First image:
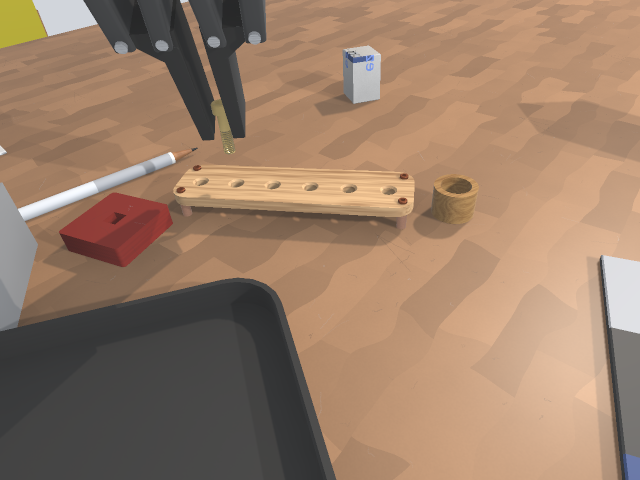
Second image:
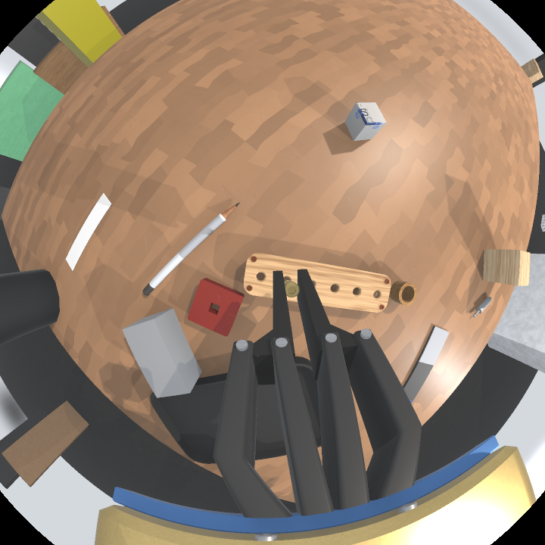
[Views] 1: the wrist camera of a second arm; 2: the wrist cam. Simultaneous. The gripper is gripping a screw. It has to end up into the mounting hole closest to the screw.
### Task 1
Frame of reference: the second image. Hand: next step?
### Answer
It's lined up and straight, so push it straight in.
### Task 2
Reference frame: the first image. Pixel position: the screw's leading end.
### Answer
(230, 151)
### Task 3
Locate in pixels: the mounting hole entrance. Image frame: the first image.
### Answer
(236, 183)
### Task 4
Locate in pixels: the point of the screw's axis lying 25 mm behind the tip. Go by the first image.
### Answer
(220, 105)
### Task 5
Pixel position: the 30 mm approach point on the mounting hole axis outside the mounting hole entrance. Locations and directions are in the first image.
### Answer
(226, 132)
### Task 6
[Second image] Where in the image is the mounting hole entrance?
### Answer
(285, 280)
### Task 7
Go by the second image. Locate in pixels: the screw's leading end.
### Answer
(288, 284)
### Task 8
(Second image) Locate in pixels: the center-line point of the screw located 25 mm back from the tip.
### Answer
(291, 289)
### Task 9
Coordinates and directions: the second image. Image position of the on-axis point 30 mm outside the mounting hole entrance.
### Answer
(289, 286)
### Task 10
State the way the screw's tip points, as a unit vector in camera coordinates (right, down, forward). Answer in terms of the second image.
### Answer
[-0.01, -0.08, 1.00]
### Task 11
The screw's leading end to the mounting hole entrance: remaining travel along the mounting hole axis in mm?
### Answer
19.1 mm
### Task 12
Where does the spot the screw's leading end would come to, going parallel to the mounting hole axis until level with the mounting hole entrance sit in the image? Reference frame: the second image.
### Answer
(285, 280)
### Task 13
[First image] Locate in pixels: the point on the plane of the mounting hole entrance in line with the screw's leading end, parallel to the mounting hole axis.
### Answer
(236, 183)
